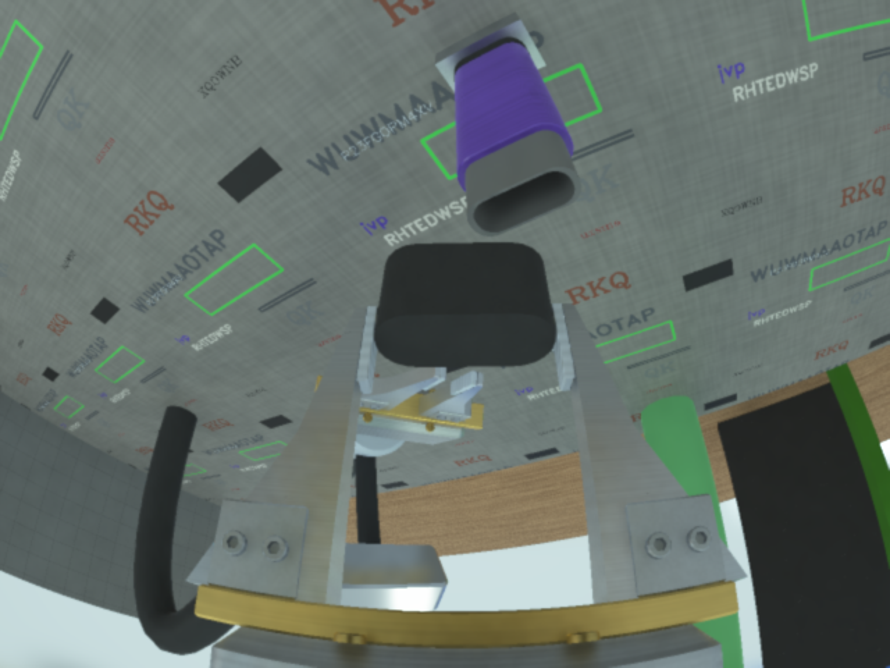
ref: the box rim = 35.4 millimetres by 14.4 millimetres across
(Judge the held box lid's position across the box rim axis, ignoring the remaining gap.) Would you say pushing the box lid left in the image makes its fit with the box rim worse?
Yes
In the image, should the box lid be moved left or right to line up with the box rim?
Right
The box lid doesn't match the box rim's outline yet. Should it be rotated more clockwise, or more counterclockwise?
It should be rotated more counterclockwise.
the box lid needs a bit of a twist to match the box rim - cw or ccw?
ccw
